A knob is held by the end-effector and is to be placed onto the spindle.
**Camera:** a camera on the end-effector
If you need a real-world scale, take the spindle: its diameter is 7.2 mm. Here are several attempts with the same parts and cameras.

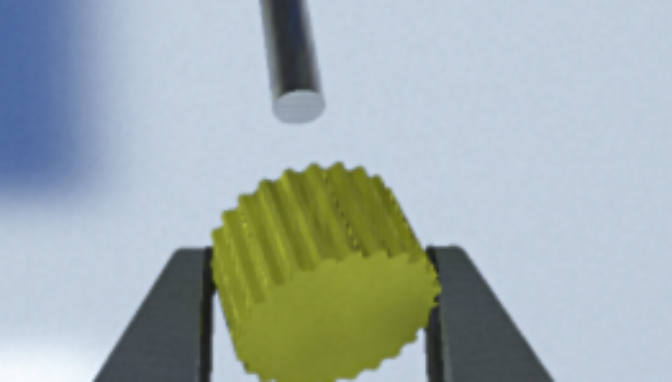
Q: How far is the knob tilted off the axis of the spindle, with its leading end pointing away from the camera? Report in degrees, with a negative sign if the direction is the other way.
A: 11.0
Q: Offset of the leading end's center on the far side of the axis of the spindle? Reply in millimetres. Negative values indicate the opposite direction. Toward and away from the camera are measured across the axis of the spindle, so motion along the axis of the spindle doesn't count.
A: 1.1
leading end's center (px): (304, 236)

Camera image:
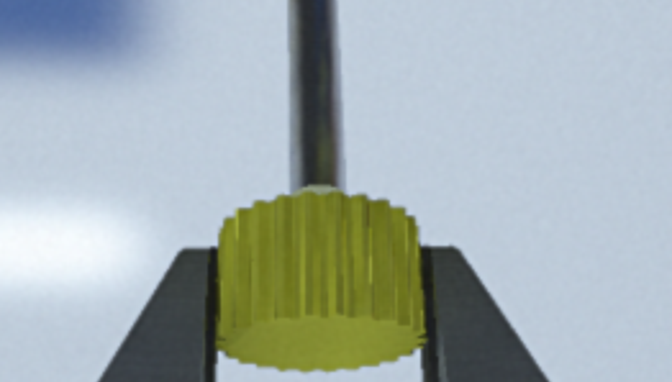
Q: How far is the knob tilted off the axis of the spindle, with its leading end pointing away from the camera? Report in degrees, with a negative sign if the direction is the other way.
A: 0.0
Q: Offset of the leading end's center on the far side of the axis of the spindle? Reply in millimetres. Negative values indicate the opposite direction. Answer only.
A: 0.0
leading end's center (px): (318, 233)

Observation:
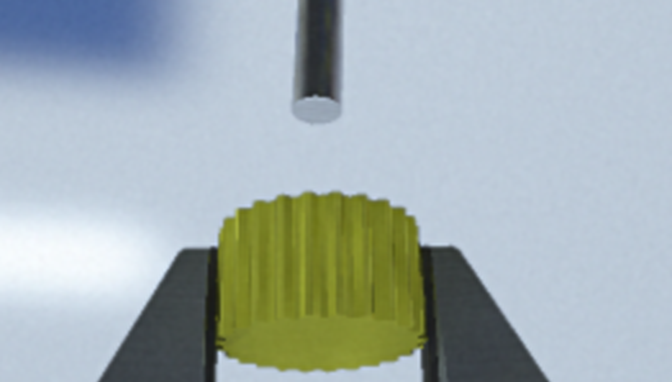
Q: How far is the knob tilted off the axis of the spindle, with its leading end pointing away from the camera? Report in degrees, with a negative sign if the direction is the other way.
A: -1.4
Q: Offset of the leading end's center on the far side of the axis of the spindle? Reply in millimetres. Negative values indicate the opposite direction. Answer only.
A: -6.3
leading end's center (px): (318, 233)

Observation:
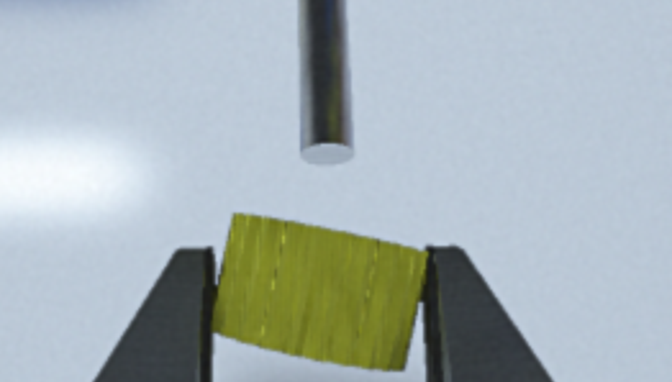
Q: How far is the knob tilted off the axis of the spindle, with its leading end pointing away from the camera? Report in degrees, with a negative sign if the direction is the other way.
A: -15.4
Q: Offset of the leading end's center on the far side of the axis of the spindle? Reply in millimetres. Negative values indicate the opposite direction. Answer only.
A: -5.2
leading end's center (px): (331, 234)

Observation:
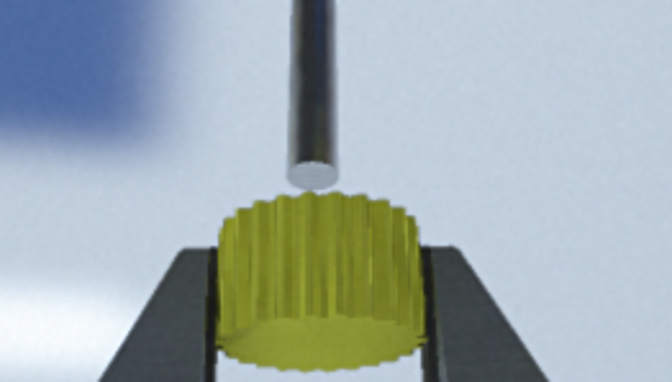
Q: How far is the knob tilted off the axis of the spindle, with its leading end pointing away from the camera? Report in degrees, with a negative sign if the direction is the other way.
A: -5.8
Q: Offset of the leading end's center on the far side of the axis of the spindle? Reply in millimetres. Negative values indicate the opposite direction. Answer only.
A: -6.3
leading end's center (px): (318, 233)

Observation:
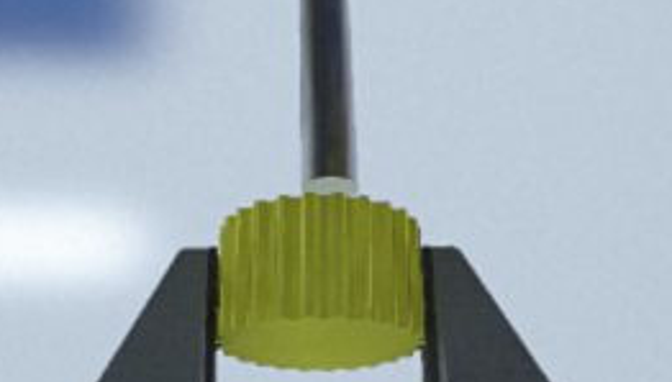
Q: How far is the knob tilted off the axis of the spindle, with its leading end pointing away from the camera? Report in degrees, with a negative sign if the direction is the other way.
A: -0.6
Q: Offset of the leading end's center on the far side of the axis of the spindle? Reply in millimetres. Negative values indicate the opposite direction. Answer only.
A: -0.8
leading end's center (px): (320, 233)

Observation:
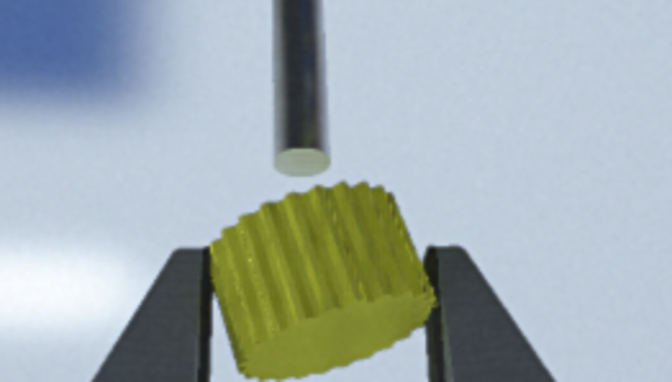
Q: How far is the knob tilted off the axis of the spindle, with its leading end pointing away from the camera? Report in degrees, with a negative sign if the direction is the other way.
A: -1.2
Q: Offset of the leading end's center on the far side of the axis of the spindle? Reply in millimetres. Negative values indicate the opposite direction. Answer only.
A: 2.9
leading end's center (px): (302, 234)

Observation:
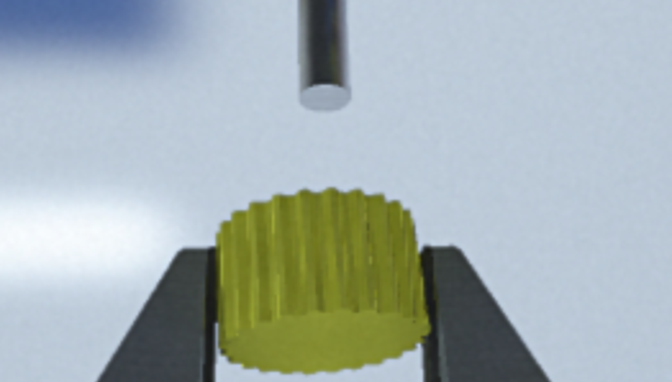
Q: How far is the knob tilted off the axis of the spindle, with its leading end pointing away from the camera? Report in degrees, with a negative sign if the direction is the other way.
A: 2.2
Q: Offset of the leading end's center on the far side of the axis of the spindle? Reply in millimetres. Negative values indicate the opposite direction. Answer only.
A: -3.3
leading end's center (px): (315, 233)
